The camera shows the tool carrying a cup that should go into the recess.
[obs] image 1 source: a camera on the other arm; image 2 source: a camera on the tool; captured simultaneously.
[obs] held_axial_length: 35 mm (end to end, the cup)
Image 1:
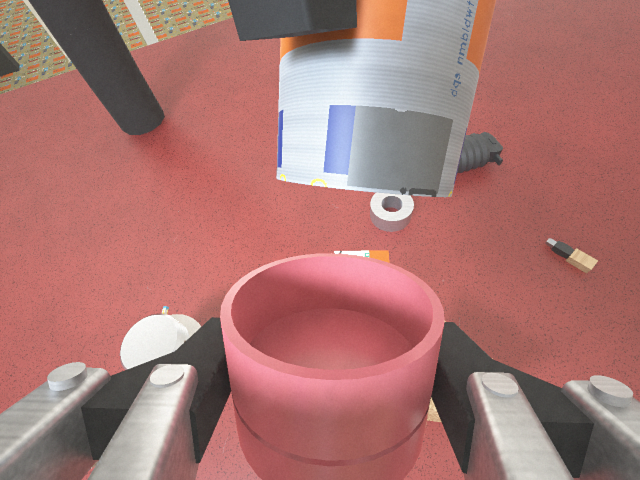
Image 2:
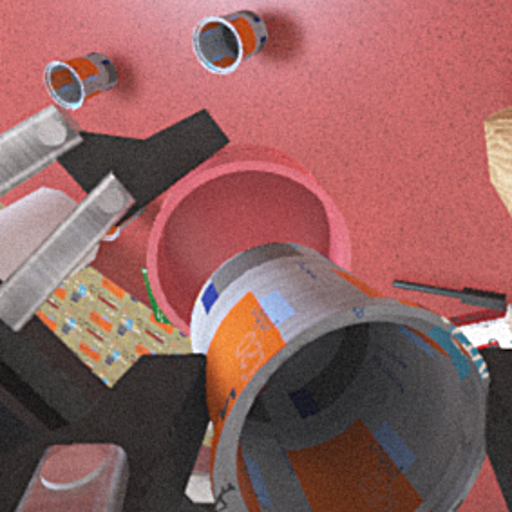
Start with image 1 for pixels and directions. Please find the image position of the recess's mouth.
(331, 297)
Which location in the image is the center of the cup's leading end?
(361, 186)
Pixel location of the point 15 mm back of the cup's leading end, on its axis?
(375, 77)
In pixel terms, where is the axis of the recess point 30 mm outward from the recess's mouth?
(333, 111)
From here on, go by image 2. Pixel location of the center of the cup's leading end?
(275, 322)
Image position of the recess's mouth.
(252, 261)
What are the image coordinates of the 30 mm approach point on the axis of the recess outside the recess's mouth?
(261, 330)
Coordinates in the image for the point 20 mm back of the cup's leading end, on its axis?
(318, 382)
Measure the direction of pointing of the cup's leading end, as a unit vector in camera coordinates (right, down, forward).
[-0.37, -0.19, 0.91]
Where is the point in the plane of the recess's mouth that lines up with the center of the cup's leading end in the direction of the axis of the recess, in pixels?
(266, 278)
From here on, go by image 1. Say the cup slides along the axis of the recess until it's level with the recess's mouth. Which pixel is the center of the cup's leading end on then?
(356, 297)
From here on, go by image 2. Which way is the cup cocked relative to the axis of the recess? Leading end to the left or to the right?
Left
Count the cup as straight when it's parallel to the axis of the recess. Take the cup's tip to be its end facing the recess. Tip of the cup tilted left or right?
Left
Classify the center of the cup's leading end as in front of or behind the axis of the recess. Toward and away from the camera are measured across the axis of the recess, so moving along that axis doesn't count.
Behind
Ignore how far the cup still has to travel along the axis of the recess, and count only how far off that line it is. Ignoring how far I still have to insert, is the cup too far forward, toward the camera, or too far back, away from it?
It's too far back.
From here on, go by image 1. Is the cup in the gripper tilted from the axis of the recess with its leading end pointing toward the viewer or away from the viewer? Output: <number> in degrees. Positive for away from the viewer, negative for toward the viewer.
-10
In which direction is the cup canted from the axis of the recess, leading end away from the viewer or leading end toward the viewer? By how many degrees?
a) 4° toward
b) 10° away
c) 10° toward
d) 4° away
c
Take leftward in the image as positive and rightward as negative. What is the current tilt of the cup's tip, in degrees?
5°
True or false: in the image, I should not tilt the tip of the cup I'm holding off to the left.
True
